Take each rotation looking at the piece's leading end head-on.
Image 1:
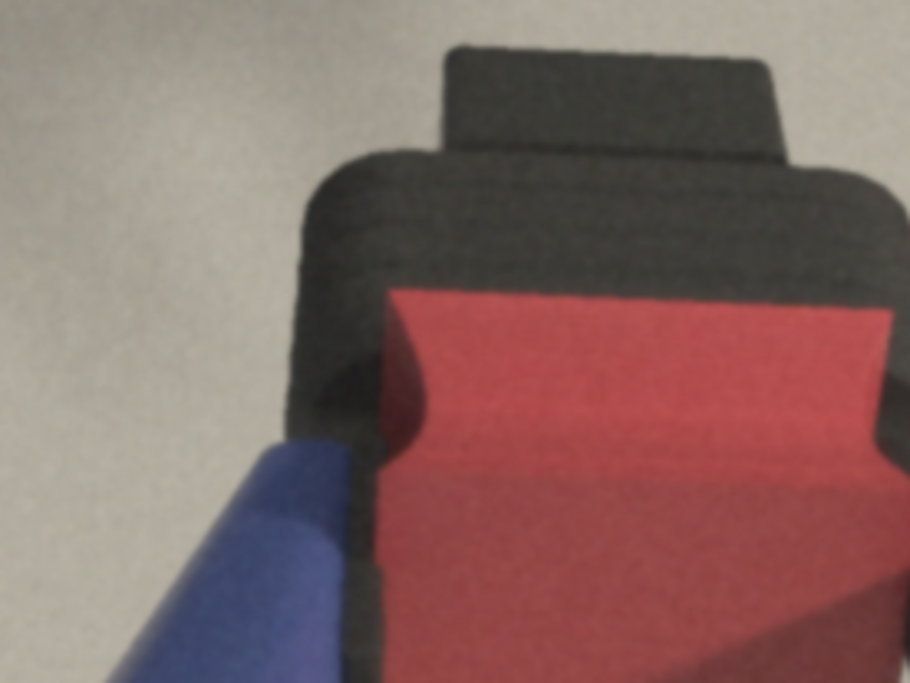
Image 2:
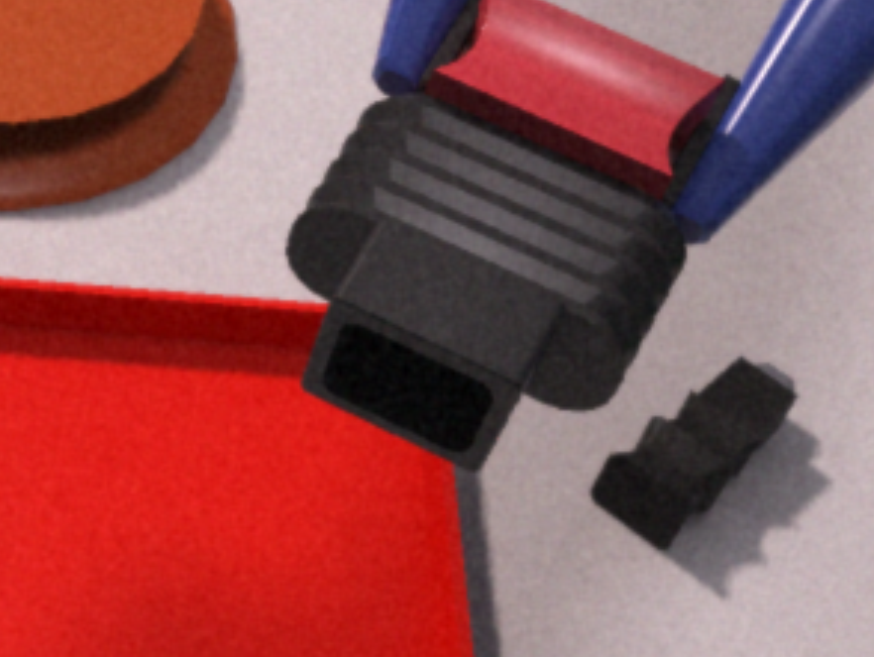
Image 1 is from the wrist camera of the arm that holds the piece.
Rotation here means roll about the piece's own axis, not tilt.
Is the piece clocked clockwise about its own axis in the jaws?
no

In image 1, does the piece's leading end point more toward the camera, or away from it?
away

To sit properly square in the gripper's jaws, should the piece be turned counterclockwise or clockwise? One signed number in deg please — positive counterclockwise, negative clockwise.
-3
